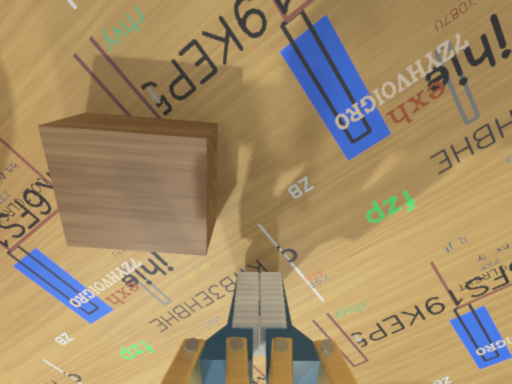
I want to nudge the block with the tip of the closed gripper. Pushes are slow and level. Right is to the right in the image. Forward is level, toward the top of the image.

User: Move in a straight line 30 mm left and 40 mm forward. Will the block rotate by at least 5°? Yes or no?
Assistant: Yes
